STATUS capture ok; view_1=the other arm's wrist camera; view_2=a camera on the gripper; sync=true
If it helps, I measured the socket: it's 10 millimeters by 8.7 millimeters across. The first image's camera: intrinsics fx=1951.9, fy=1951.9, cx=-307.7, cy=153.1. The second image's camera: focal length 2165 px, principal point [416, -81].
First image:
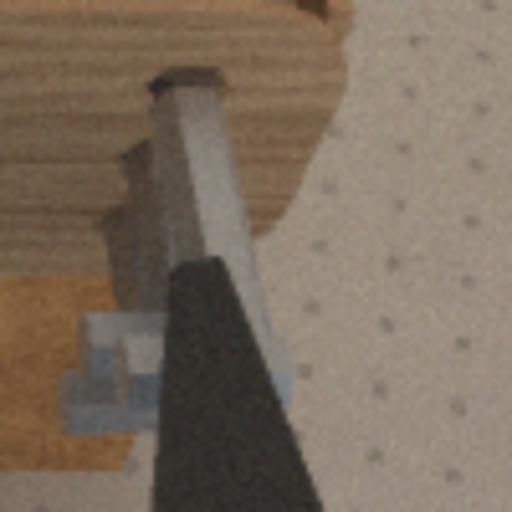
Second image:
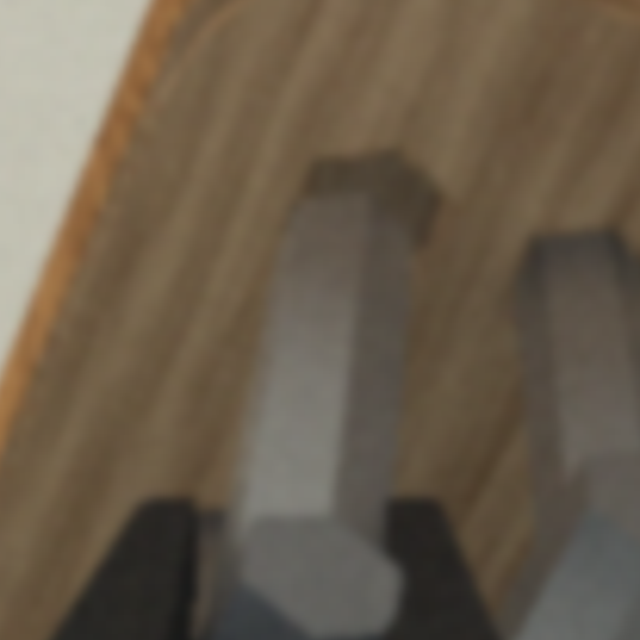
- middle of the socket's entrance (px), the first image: [184, 92]
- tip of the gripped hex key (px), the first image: [184, 102]
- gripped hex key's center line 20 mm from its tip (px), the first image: [212, 236]
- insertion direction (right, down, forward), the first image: [-0.01, -0.83, 0.56]
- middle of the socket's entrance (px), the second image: [371, 221]
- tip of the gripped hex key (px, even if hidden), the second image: [346, 244]
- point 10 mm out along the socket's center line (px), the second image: [368, 305]
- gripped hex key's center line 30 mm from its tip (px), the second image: [305, 536]
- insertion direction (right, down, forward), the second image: [0.00, -0.40, 0.92]
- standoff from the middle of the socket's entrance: 2.7 mm
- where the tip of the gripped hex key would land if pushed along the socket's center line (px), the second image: [347, 222]
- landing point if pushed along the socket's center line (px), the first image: [181, 85]

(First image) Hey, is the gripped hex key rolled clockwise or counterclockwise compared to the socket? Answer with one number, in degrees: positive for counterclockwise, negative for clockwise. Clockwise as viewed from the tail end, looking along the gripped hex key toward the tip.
0

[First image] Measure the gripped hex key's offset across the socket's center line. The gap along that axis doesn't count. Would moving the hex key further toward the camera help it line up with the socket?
No

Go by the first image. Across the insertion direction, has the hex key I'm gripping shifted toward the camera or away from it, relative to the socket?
It has shifted toward the camera.
